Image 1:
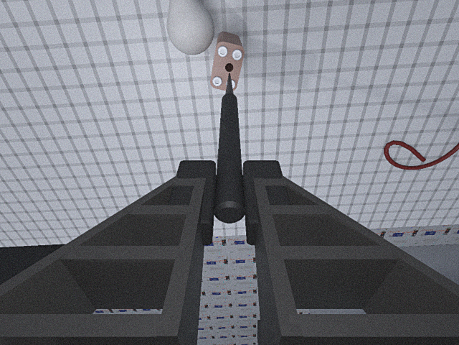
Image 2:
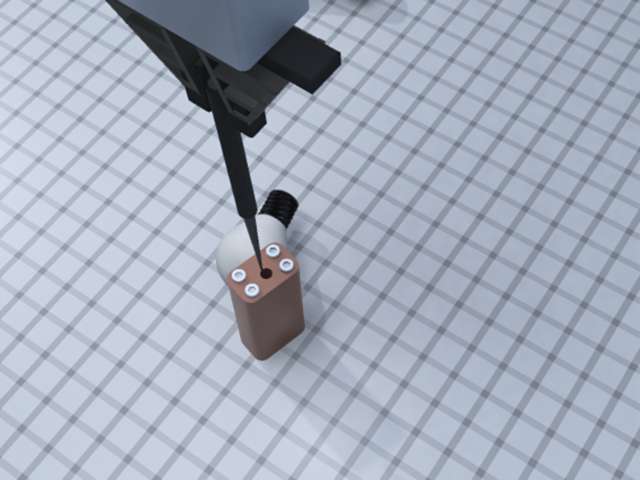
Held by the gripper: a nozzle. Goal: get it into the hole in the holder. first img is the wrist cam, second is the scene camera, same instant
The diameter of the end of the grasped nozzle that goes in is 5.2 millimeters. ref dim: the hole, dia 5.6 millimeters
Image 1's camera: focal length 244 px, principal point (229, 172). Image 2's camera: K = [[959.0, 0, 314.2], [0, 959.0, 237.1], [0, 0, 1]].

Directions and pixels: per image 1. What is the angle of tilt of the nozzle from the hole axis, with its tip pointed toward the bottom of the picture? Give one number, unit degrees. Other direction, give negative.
-2
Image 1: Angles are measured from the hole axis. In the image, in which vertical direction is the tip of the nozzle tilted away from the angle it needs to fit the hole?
Up
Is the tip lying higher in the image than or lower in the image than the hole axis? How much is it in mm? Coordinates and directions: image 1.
lower, 2.3 mm
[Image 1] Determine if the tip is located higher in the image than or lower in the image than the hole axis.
lower
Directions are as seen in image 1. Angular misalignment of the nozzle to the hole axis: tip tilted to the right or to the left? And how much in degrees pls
right, 1°
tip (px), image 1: (229, 73)
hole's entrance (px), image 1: (229, 67)
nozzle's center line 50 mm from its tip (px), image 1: (229, 102)
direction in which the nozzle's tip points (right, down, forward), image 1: [0.00, -0.60, 0.80]
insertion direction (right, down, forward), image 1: [-0.02, -0.58, 0.82]
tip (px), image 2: (261, 269)
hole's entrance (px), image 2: (266, 273)
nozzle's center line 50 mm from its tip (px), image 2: (247, 207)
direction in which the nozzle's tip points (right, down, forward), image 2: [0.07, 0.51, 0.86]
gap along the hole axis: 6.7 mm
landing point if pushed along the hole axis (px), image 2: (263, 277)
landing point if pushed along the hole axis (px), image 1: (229, 71)
